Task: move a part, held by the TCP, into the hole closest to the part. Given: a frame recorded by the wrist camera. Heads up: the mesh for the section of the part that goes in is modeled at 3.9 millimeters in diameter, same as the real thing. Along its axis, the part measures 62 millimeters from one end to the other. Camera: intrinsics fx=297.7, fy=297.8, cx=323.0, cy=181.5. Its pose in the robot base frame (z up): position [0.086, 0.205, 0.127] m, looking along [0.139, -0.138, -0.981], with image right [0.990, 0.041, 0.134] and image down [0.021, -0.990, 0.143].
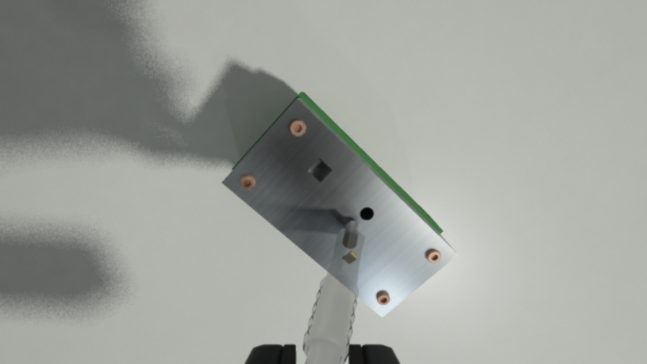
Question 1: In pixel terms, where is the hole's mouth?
(366, 213)

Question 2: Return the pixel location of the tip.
(353, 225)

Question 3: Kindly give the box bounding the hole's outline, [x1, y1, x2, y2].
[359, 207, 373, 220]

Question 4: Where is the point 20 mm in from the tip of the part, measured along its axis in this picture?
(342, 276)

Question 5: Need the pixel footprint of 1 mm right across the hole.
3.4

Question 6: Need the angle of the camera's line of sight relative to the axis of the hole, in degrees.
24°

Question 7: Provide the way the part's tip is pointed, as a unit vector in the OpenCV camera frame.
[0.22, -0.48, 0.85]

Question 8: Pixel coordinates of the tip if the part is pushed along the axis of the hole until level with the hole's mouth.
(353, 224)

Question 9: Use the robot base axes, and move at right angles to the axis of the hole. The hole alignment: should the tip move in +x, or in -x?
+x

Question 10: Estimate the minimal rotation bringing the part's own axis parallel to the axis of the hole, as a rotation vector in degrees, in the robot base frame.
[-14, 12, 0]

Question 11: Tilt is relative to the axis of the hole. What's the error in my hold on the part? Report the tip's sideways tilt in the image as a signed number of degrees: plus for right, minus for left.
16°

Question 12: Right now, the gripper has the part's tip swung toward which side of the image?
Right

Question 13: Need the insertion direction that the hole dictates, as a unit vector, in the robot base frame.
[0.12, 0.14, -0.98]

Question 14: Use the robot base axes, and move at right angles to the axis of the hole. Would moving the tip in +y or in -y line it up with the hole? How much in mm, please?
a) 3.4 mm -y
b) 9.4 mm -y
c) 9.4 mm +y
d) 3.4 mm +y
d

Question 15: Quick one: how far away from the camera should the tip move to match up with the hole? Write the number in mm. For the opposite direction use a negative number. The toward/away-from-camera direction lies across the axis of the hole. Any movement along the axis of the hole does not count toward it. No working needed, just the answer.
-1.9

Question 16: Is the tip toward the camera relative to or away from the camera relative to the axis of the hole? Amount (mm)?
Away, 1.9 mm

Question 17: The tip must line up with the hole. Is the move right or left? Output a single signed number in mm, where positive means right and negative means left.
4.8

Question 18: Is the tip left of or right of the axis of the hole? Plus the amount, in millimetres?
Left, 4.8 mm

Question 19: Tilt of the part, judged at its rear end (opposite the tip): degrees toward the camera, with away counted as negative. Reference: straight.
-9°

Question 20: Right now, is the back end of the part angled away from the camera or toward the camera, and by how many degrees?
Away from the camera, 9 degrees

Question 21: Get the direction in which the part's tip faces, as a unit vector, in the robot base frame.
[0.33, 0.36, -0.87]
